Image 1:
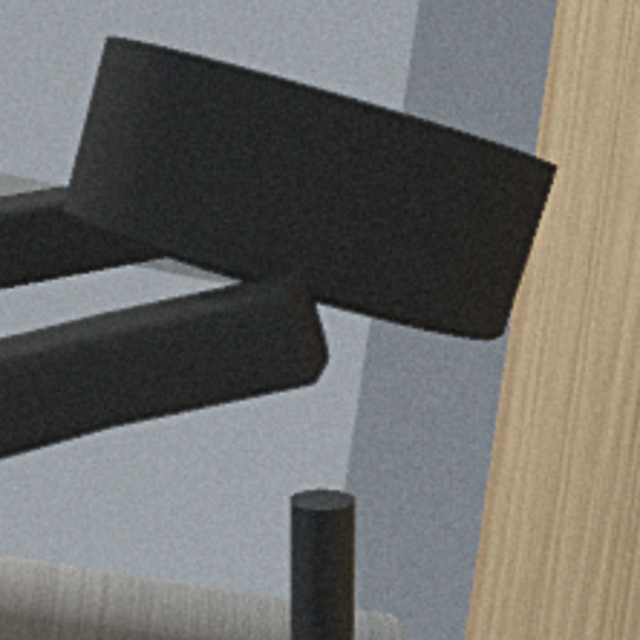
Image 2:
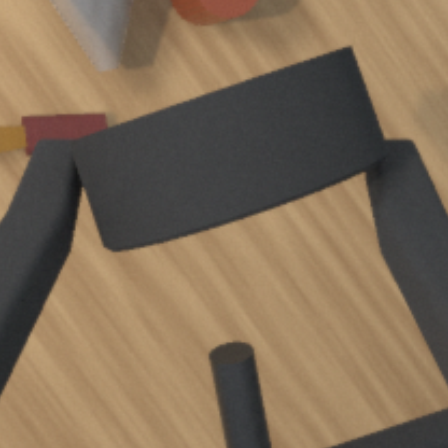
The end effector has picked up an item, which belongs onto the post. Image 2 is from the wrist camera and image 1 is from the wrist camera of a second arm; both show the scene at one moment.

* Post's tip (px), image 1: (322, 499)
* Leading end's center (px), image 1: (282, 275)
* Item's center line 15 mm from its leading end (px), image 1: (320, 141)
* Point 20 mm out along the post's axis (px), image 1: (323, 335)
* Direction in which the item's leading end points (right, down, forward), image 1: [-0.27, 0.94, 0.23]
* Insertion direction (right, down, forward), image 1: [0.02, 0.95, 0.32]
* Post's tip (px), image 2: (231, 352)
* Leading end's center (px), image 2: (246, 202)
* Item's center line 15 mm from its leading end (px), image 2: (217, 117)
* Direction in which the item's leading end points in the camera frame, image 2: [0.32, 0.94, -0.08]
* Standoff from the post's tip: 28.2 mm
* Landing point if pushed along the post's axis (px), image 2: (274, 354)
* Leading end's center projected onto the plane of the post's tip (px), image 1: (283, 516)
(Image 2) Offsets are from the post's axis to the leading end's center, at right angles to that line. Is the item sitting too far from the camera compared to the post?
No
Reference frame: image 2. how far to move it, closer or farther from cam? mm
farther, 3.4 mm
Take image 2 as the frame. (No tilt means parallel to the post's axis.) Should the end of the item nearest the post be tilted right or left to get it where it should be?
left
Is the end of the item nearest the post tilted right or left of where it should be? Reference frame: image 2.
right
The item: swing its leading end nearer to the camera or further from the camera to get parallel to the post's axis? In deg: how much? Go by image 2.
Further, 15°
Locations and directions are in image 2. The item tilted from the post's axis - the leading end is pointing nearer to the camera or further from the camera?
Nearer
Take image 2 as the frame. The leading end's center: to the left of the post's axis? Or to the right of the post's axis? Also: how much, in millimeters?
Right, 7.3 mm
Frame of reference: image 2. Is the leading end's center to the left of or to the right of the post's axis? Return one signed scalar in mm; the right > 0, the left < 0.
7.3
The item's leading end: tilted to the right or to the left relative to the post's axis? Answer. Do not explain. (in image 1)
Left
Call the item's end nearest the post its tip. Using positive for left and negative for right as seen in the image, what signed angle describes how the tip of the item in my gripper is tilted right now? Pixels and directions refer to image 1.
16°
